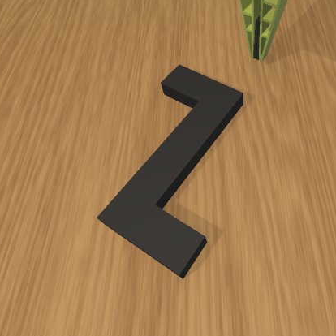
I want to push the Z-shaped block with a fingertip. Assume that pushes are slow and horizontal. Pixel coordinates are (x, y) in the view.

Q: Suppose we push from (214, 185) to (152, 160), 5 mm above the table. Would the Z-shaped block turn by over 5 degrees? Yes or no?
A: Yes
